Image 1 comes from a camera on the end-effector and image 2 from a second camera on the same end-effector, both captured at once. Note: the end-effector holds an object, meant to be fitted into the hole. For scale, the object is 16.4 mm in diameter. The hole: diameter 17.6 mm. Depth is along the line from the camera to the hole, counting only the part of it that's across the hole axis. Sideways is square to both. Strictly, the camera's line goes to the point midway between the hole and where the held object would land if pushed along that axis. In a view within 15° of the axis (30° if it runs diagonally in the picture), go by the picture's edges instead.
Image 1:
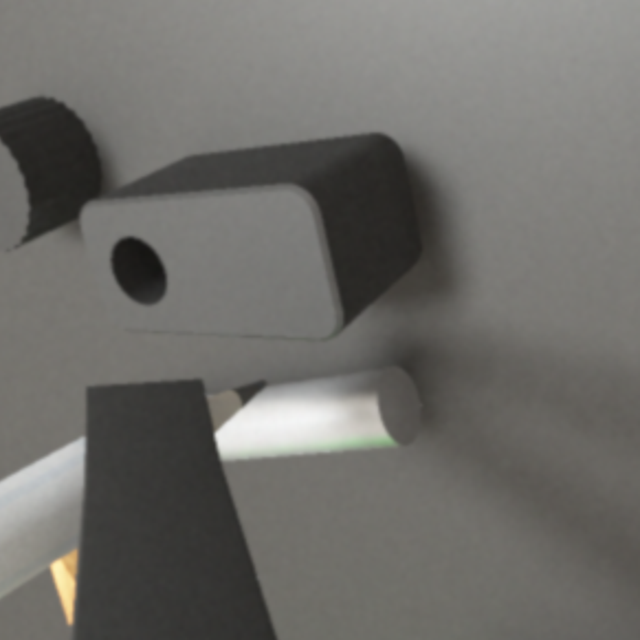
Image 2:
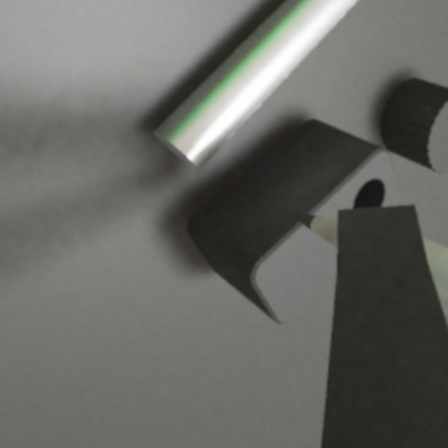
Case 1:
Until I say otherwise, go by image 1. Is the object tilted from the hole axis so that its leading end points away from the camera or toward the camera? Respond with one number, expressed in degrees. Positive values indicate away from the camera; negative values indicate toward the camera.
-6
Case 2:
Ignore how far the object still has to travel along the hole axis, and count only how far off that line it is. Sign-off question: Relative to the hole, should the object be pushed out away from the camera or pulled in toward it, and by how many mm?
Out away from the camera, 15 mm
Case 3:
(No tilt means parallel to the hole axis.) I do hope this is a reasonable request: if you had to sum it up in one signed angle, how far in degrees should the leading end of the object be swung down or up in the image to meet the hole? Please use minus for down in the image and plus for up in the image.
+7°
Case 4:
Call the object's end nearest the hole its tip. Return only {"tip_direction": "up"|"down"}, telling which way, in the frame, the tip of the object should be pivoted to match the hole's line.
{"tip_direction": "up"}
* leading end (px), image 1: (264, 383)
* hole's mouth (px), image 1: (138, 271)
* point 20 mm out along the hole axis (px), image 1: (80, 305)
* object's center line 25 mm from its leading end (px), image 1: (181, 431)
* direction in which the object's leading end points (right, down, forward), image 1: [0.72, -0.27, 0.64]
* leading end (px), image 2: (292, 213)
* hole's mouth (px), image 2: (369, 200)
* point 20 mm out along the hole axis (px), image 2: (409, 220)
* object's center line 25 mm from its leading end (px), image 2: (354, 240)
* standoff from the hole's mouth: 3 mm
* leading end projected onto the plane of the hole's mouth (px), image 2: (287, 210)
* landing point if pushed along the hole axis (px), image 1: (270, 377)
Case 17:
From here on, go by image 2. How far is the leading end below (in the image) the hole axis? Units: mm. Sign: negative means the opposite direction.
17
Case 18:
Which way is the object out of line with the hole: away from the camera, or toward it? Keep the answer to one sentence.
It is out of line toward the camera.
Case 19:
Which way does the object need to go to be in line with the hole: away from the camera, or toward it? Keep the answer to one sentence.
It needs to go away from the camera.
